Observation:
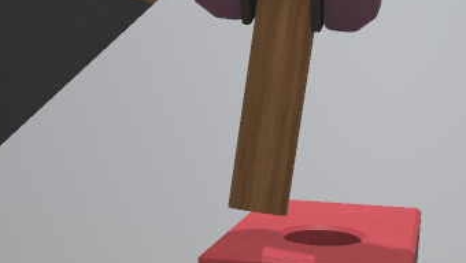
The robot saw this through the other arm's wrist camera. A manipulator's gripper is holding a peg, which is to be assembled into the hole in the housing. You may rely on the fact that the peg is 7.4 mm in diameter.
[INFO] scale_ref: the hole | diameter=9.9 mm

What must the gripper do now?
Tilt the peg's rear end 7° left and 10° closer to the camera, pivoting on its tip. Move the peg 8.2 mm right. Then guide it straight in.
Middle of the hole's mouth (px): (322, 234)
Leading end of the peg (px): (257, 211)
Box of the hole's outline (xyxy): [283, 225, 361, 244]
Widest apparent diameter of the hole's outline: 78 px
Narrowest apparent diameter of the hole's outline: 19 px
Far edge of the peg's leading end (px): (257, 210)
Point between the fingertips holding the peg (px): (287, 15)
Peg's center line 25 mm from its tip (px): (287, 6)
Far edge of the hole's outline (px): (321, 225)
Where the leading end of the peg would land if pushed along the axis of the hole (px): (256, 234)
